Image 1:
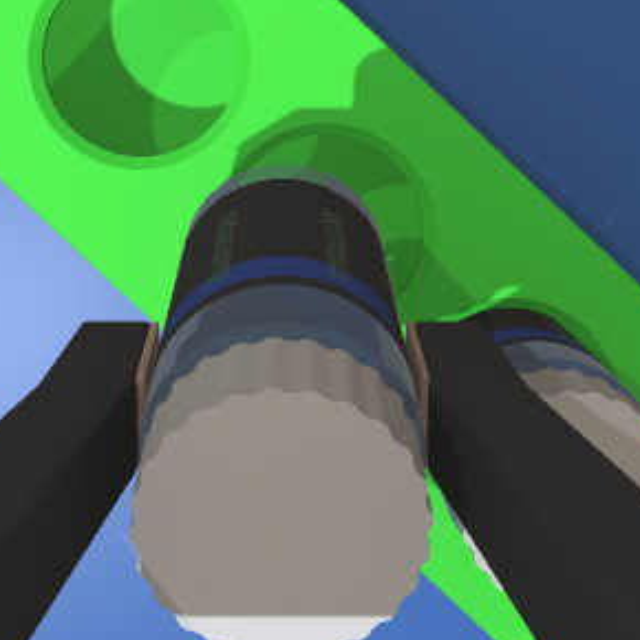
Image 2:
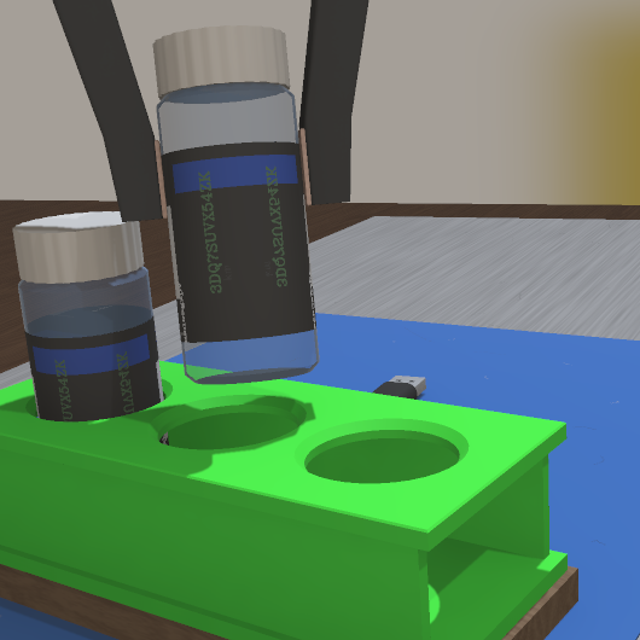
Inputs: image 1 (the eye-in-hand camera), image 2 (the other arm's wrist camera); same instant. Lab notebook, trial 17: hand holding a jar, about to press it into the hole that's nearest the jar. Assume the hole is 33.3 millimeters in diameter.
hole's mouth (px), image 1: (325, 233)
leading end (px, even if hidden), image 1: (283, 256)
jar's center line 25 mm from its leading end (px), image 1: (283, 318)
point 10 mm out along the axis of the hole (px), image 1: (327, 242)
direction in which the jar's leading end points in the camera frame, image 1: [0.00, -0.24, 0.97]
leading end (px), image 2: (253, 375)
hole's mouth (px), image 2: (227, 420)
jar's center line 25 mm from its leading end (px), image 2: (242, 269)
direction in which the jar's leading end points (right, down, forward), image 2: [0.09, 0.99, 0.10]
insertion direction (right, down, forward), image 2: [0.07, 0.96, 0.29]
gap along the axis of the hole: 10 mm
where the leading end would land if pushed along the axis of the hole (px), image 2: (256, 413)
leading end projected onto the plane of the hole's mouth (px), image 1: (283, 247)
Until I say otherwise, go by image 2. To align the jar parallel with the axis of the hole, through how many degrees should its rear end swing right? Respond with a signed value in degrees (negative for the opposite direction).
0.2
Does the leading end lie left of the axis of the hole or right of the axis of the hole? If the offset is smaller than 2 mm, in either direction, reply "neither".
right
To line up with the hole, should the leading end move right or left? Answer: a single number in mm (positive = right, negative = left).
-7
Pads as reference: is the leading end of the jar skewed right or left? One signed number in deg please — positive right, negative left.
-0.2
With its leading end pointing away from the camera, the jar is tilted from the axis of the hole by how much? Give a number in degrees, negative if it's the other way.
-11.2
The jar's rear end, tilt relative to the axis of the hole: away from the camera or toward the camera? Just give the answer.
away
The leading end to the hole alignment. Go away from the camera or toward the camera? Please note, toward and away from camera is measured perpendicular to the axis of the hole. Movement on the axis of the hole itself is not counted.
toward
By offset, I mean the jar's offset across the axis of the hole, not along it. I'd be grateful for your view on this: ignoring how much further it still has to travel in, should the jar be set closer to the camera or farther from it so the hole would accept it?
closer
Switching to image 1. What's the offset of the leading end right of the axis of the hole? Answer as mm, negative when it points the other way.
-7
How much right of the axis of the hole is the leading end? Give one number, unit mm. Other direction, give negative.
-7
